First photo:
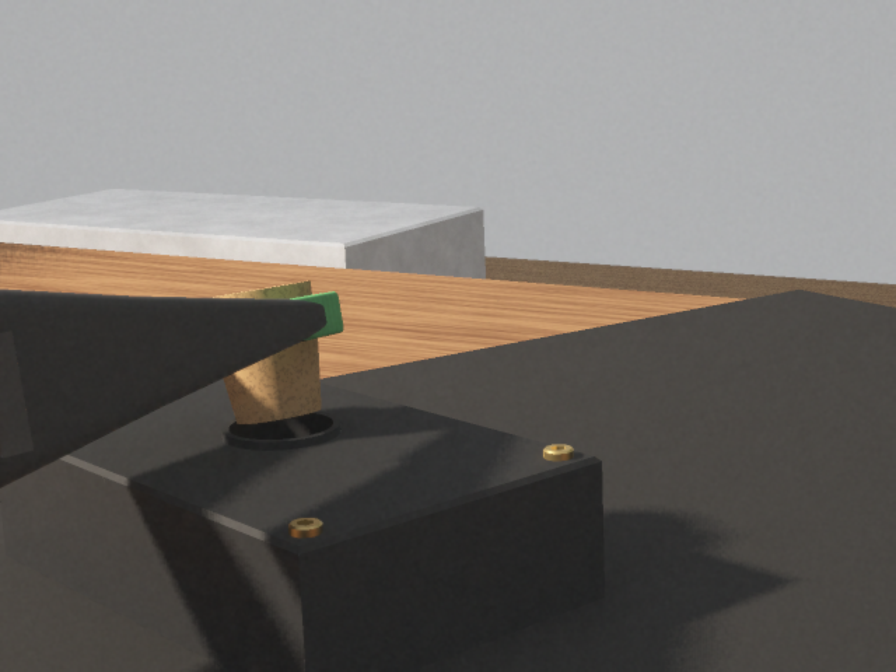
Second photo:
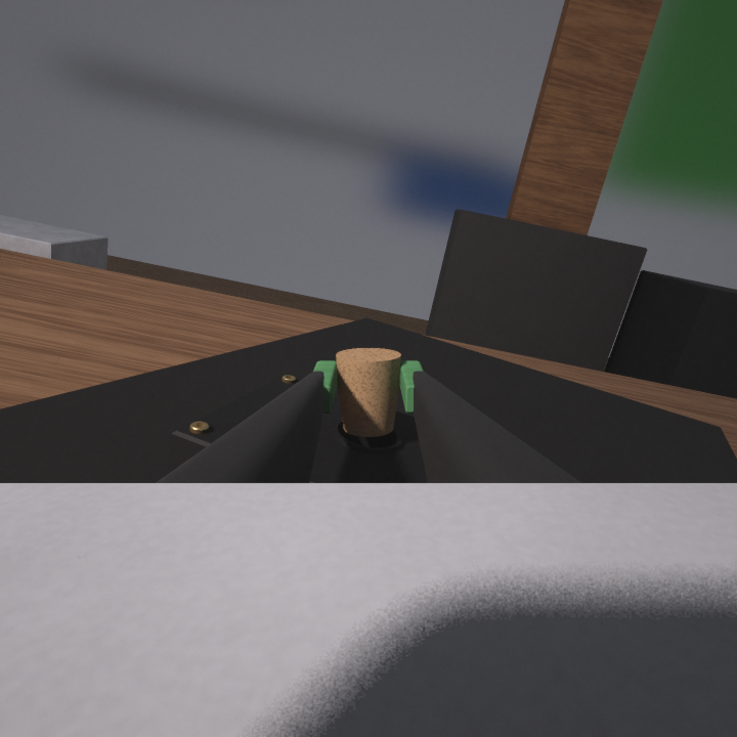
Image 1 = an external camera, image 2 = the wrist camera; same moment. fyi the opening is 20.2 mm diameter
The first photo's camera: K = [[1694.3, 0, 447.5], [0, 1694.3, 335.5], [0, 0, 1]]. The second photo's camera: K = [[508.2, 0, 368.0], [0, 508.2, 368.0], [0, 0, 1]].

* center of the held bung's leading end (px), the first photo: [279, 416]
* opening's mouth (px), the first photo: [281, 425]
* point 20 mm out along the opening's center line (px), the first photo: [274, 324]
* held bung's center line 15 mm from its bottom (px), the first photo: [266, 339]
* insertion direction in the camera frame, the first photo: [0.04, 0.98, 0.22]
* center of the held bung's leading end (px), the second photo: [368, 427]
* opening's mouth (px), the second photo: [367, 432]
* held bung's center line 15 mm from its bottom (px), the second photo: [368, 383]
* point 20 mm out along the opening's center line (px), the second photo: [379, 376]
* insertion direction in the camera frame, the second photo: [-0.19, 0.93, 0.31]
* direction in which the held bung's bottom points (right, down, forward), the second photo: [0.00, 0.97, 0.24]
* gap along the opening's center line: 2 mm
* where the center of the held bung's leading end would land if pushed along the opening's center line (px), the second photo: [367, 432]
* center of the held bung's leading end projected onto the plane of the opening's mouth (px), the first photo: [280, 425]
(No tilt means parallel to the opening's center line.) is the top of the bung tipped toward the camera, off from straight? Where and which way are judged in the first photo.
no
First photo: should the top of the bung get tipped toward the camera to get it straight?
yes
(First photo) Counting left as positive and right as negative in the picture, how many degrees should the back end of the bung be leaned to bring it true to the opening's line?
-6.3°
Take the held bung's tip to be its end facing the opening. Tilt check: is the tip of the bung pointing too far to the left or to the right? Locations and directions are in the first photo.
right
